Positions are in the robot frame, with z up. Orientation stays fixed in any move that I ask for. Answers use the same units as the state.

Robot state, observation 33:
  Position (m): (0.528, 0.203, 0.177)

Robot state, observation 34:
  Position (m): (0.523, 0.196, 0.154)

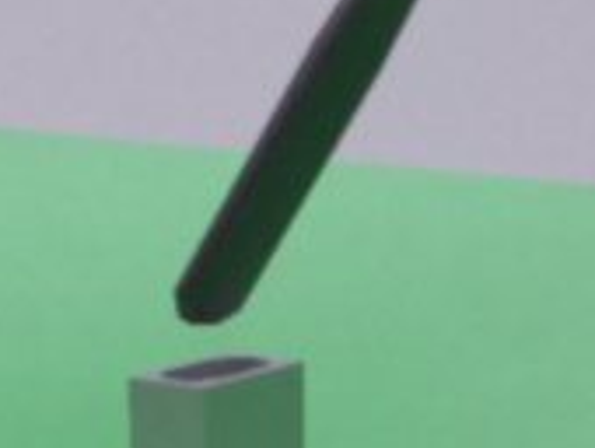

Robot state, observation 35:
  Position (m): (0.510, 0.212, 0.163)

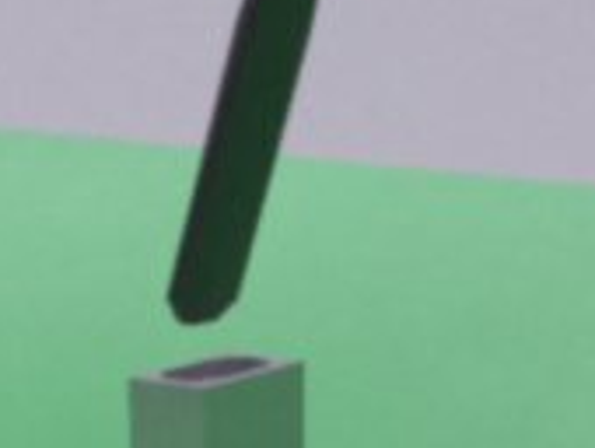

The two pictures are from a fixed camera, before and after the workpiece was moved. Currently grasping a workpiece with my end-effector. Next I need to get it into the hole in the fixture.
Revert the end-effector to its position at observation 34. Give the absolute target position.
(0.523, 0.196, 0.154)
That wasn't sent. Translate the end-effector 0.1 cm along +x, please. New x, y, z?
(0.511, 0.212, 0.163)
